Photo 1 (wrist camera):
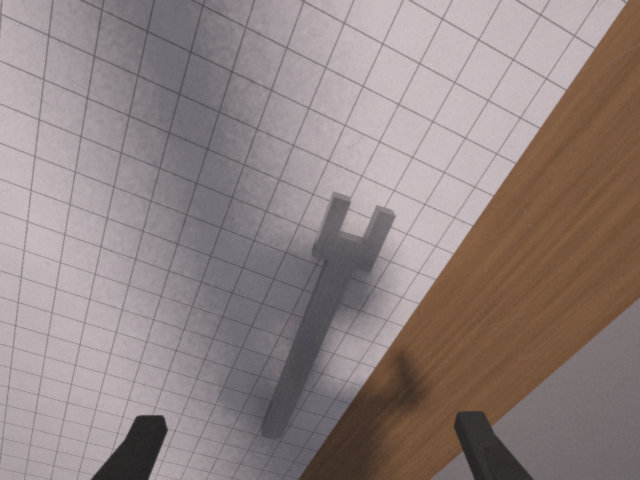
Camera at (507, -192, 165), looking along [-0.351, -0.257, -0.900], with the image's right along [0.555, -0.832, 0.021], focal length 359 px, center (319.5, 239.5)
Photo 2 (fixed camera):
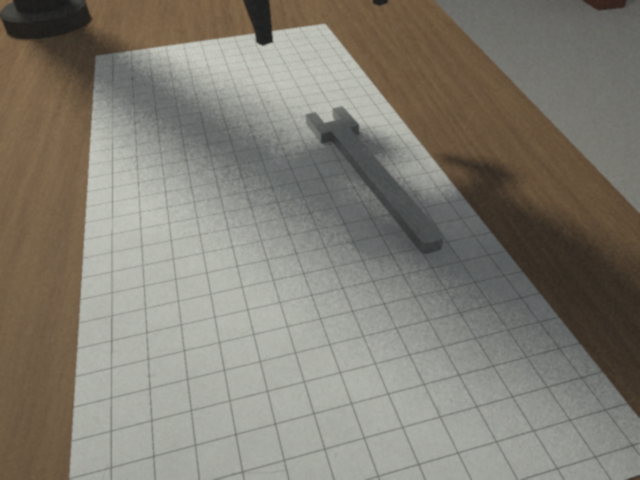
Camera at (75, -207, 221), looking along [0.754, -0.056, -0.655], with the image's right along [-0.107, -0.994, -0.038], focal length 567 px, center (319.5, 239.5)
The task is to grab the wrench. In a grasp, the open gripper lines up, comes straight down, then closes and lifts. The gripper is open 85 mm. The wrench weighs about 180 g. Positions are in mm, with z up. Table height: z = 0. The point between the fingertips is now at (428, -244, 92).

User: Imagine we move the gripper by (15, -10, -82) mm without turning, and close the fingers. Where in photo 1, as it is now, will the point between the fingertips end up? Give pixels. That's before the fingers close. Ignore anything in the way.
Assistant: (344, 263)

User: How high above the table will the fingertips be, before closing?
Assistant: 10 mm

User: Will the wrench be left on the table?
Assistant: Yes.

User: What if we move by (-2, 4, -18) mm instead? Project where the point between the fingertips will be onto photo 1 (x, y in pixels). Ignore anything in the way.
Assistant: (297, 373)

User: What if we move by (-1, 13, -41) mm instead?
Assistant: (282, 317)

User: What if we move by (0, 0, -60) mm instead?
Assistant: (311, 301)
